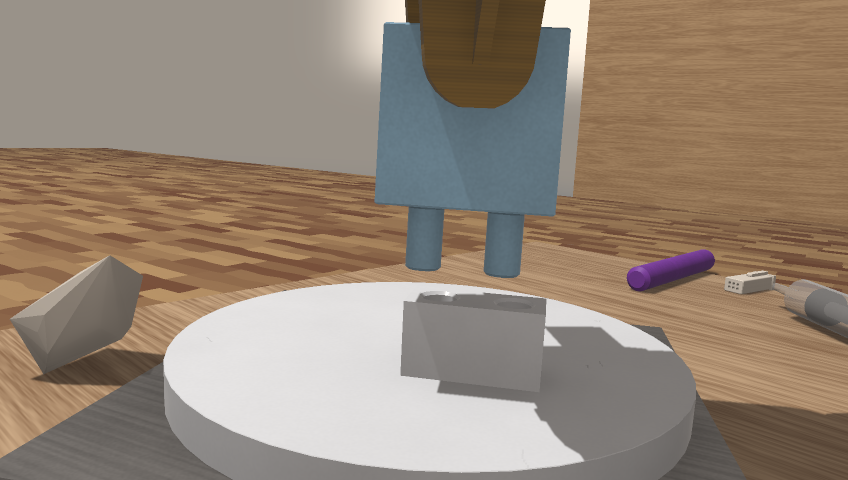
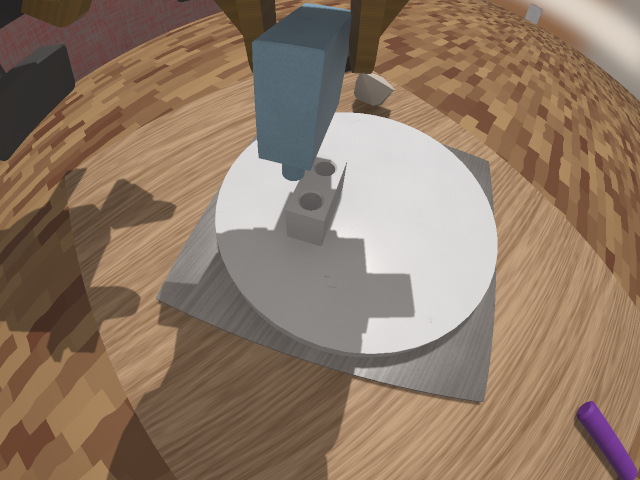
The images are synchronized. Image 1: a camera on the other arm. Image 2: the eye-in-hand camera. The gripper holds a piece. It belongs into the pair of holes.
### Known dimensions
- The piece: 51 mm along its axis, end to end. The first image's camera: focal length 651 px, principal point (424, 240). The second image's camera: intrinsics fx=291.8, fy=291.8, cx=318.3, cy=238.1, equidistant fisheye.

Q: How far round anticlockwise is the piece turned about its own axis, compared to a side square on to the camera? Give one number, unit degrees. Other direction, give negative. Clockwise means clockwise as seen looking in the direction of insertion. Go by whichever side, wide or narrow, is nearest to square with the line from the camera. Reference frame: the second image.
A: -15
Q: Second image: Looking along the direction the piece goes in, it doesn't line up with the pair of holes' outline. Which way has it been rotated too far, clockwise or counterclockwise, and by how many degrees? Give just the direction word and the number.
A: counterclockwise 3
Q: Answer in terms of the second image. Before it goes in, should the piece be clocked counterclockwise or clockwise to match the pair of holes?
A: clockwise
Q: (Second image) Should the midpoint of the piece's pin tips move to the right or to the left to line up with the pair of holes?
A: Right
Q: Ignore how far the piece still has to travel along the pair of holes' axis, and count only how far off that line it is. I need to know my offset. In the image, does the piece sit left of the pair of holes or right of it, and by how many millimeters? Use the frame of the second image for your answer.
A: Left of it, 6.7 mm
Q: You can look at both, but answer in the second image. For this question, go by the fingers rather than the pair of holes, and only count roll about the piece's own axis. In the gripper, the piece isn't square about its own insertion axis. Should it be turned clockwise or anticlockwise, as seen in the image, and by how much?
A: anticlockwise, 15°
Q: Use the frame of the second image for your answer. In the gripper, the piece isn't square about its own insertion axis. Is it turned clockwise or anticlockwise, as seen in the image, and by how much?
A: clockwise, 15°
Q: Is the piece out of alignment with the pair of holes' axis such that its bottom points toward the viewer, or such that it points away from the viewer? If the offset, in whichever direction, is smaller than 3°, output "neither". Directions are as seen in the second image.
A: neither
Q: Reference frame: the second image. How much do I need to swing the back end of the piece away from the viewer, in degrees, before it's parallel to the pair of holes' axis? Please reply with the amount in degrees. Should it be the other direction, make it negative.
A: 1
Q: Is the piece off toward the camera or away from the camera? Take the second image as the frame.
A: away from the camera
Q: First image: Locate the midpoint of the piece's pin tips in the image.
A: (461, 271)
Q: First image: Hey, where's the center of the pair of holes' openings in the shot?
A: (476, 299)
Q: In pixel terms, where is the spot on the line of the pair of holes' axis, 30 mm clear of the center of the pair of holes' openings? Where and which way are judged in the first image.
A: (485, 169)
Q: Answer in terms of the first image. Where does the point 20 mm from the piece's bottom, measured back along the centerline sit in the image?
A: (468, 179)
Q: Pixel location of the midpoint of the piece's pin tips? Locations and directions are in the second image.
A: (300, 157)
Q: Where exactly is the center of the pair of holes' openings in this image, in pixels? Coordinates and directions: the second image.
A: (318, 182)
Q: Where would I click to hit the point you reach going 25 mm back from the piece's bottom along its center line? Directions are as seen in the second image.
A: (305, 100)
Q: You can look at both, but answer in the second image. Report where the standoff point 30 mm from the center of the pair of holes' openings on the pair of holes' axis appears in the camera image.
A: (322, 117)
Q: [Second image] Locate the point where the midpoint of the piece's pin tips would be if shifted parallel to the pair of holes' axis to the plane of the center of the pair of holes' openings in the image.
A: (300, 172)
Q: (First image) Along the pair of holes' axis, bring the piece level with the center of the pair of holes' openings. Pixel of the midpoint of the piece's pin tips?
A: (459, 307)
